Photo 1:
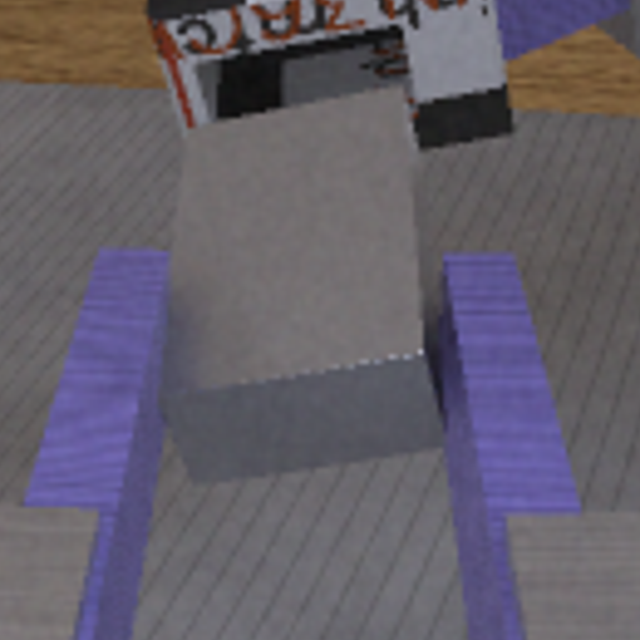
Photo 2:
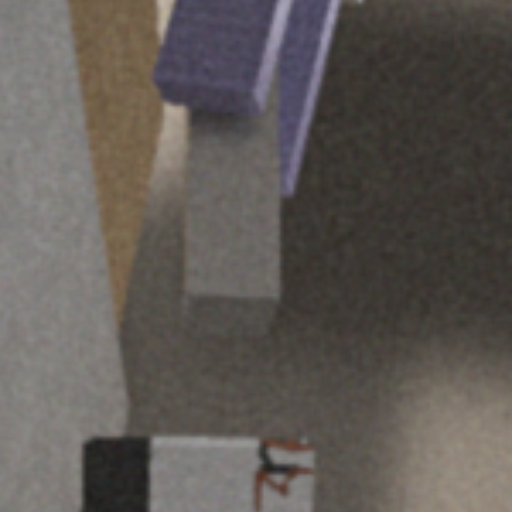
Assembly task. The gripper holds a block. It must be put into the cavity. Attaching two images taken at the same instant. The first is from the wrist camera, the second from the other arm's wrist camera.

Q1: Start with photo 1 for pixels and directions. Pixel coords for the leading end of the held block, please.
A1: (307, 150)
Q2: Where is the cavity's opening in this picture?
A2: (308, 91)
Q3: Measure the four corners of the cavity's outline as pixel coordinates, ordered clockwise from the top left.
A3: (192, 63), (401, 23), (420, 118), (219, 155)
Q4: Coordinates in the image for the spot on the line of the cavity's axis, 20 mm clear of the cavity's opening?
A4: (311, 169)
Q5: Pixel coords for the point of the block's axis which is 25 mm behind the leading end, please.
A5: (306, 272)
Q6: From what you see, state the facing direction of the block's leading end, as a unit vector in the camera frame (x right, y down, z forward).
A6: [0.04, -0.59, 0.81]
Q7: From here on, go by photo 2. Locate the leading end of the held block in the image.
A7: (227, 317)
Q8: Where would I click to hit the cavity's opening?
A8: (191, 452)
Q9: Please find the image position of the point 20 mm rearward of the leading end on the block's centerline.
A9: (228, 210)
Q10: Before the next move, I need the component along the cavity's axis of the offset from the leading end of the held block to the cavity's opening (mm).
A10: 23.7
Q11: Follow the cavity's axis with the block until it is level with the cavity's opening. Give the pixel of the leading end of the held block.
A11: (225, 453)
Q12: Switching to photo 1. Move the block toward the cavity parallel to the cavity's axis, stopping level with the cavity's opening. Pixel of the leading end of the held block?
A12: (303, 57)
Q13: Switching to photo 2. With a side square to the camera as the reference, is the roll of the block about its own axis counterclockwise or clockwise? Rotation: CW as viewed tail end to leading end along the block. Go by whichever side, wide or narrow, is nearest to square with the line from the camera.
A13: Counterclockwise
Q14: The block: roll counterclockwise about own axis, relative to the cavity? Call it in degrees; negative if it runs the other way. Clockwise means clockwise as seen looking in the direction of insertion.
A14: 2
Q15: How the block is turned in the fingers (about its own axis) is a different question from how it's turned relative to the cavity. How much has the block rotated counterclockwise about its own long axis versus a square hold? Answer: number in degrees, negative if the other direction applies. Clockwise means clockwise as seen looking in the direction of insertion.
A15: 14
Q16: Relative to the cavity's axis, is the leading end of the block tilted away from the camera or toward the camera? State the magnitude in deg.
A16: 2° toward
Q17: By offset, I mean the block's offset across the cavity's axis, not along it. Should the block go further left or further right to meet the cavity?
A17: left
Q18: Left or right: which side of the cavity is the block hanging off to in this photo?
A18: right
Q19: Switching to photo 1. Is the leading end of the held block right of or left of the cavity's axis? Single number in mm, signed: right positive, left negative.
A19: -0.5
